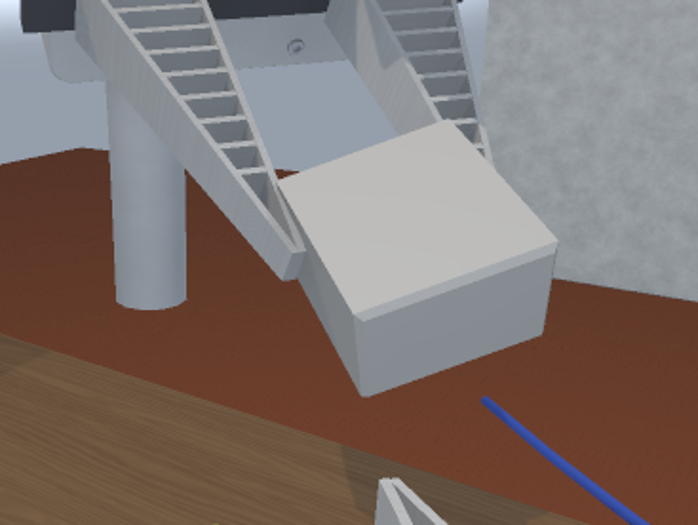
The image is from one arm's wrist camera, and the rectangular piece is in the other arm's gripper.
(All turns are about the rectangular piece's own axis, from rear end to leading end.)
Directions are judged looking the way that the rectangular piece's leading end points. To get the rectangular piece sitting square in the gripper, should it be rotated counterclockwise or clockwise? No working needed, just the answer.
Counterclockwise
